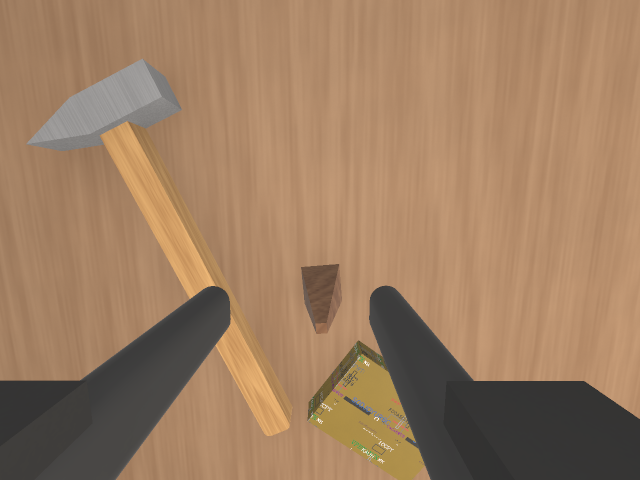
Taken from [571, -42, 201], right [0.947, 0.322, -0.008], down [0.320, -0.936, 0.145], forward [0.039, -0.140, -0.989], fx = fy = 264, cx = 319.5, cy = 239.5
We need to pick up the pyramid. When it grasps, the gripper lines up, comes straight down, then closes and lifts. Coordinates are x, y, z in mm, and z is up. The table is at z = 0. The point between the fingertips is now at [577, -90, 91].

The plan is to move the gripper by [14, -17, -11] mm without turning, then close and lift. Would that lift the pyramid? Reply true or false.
false
